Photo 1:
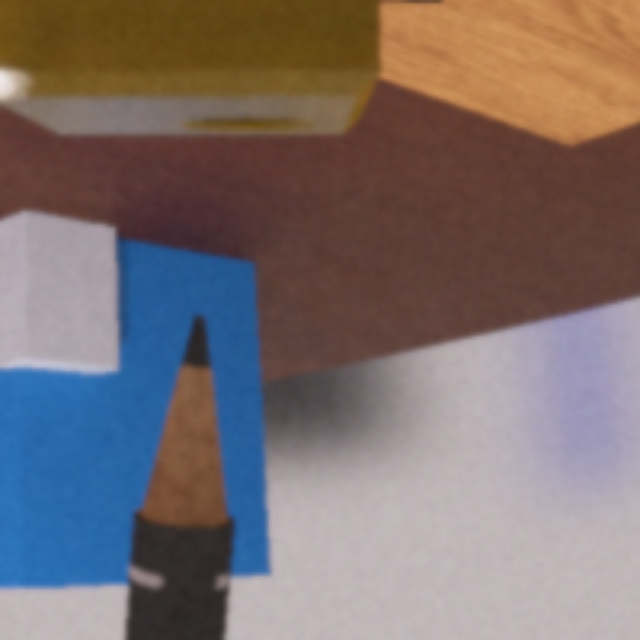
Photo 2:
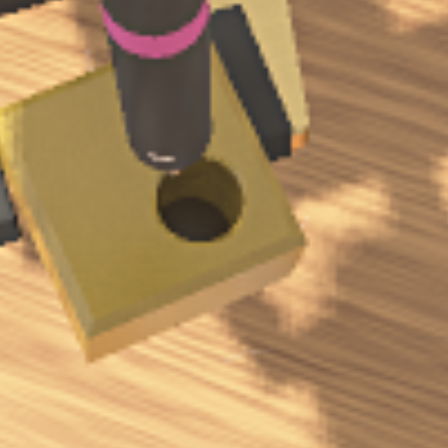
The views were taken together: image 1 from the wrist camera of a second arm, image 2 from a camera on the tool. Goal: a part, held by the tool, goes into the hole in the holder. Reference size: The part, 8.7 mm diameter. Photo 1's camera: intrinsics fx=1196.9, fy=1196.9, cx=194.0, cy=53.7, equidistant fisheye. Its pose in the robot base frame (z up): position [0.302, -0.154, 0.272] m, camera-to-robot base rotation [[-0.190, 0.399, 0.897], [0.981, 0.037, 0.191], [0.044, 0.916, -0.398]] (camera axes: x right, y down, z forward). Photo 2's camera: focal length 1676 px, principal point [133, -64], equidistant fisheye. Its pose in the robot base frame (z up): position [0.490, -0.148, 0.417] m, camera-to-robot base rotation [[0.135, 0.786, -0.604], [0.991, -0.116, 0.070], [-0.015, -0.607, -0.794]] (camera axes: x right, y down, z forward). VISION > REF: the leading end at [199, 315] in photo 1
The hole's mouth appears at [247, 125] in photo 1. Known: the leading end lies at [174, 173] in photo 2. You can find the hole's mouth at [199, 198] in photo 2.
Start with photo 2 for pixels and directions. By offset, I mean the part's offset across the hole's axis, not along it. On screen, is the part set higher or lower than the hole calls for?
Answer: lower

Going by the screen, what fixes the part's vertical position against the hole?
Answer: Bring it higher

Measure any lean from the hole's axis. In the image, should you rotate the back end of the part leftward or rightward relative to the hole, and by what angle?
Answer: Rightward, 4°

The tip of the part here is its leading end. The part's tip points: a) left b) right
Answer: b

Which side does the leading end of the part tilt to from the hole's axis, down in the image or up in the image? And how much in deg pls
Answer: 1° up
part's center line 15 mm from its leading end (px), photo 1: [186, 489]
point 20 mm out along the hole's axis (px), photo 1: [246, 360]
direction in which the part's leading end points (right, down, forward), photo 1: [0.07, -0.98, 0.17]
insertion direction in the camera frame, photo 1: [0.01, -0.99, 0.16]
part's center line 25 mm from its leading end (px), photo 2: [167, 109]
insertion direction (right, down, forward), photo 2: [-0.02, 0.39, 0.92]
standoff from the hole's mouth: 16.1 mm
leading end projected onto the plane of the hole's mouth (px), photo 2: [168, 207]
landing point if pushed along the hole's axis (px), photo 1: [200, 124]
